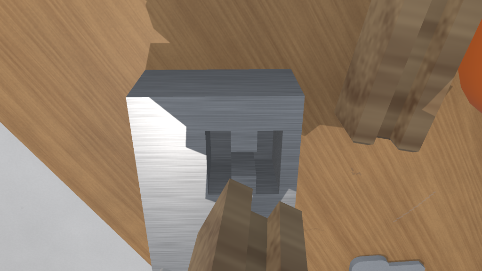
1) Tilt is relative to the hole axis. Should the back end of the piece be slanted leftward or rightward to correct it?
It should be slanted rightward.

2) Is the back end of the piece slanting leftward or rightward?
It slants leftward.

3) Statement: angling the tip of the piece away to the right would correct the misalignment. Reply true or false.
false

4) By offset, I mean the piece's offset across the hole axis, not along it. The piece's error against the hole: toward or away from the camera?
Away

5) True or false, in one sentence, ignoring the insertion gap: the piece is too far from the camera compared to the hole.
True, it is too far from the camera.

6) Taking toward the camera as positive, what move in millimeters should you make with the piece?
12.8 mm

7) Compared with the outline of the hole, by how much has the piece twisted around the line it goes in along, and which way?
Clockwise, 26°.
